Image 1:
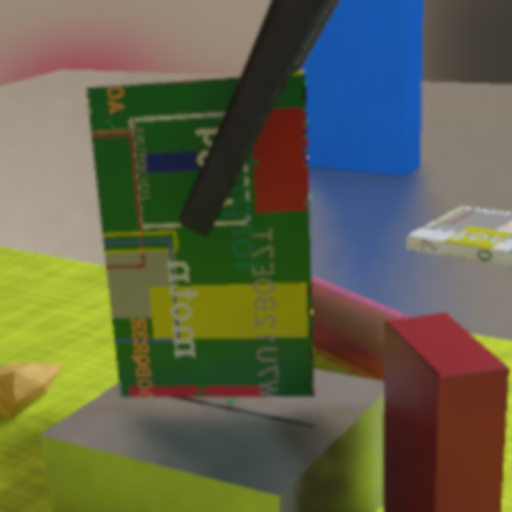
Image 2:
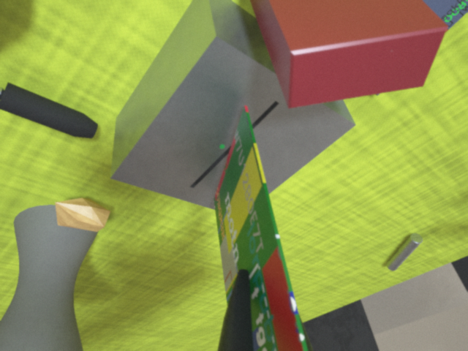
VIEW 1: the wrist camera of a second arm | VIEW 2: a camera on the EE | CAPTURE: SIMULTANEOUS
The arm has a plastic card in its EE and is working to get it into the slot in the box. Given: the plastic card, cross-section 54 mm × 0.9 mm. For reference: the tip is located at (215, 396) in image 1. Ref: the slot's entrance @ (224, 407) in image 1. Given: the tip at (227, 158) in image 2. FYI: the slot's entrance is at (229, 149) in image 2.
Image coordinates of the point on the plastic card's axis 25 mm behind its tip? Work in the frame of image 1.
(209, 312)

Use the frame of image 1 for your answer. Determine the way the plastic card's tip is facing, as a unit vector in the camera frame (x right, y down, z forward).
[0.10, 0.90, 0.42]

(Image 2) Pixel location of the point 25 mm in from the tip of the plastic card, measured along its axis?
(237, 212)

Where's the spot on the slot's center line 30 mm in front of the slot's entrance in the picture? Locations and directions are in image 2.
(241, 213)

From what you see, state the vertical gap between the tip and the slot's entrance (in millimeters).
2.9

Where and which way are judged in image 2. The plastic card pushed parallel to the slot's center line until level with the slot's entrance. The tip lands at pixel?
(226, 153)

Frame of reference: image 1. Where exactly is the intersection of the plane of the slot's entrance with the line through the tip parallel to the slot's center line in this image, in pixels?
(216, 406)

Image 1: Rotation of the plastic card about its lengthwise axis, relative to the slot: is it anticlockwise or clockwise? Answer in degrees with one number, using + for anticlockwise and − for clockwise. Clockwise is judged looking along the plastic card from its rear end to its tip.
24

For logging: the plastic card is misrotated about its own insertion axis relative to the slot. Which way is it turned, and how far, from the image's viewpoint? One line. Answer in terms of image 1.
counterclockwise 24 degrees

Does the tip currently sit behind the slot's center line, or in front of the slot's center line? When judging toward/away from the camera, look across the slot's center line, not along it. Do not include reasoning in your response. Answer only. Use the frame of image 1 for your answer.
behind

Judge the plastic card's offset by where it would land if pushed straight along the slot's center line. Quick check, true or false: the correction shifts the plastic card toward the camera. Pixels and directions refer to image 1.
True

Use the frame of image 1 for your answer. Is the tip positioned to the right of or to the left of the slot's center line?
left

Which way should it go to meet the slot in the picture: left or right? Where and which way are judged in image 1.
Right

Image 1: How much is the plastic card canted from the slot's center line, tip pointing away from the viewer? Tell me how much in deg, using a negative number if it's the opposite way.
0

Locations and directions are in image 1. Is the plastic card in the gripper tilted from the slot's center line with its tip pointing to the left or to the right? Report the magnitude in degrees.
0°

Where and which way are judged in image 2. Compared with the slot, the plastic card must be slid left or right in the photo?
Right

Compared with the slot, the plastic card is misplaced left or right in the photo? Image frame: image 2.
Left
